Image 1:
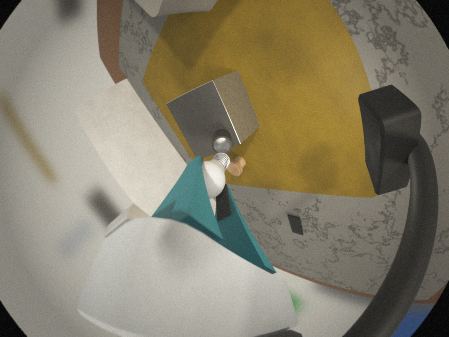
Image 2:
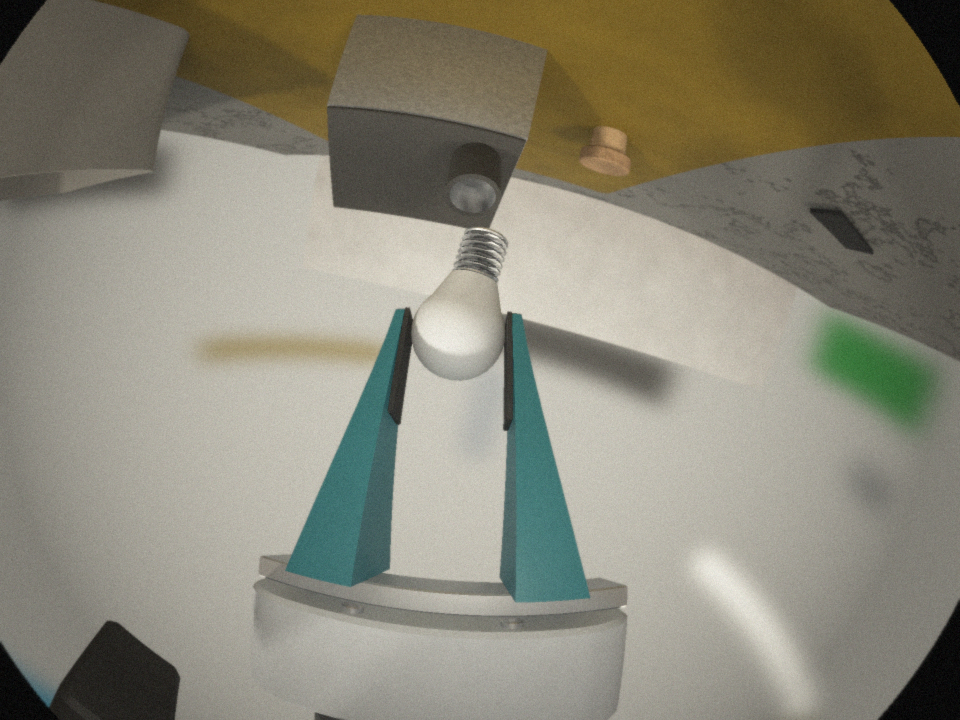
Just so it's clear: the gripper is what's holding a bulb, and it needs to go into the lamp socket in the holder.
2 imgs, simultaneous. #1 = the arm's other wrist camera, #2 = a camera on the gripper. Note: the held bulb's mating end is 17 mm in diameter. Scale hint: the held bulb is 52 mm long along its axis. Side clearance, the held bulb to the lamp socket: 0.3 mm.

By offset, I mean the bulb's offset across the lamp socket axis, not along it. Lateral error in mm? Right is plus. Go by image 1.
0.9 mm

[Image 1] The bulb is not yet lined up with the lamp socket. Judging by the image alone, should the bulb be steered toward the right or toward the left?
Toward the left

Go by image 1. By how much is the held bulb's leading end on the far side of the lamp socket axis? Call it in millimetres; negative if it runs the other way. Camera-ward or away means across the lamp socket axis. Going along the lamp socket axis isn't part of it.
7.1

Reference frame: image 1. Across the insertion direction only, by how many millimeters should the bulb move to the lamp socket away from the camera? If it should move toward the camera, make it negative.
-7.1 mm

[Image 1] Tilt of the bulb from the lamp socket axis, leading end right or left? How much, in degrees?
21° right

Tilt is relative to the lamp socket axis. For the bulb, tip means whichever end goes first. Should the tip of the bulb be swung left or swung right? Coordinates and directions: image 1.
It should be swung left.
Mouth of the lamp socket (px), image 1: (221, 145)
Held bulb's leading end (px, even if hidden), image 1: (222, 159)
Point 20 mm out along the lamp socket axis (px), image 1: (221, 153)
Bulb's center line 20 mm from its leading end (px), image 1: (214, 169)
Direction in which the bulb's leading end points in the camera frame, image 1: [0.38, -0.49, 0.78]
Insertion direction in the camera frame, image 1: [0.03, -0.52, 0.86]
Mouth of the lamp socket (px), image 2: (472, 196)
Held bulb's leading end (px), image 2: (486, 237)
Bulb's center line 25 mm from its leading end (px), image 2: (467, 301)
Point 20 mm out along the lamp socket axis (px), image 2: (469, 232)
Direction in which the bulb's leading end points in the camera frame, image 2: [0.27, -0.96, 0.10]
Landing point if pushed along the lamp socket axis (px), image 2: (488, 204)
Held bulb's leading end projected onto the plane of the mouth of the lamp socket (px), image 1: (222, 151)
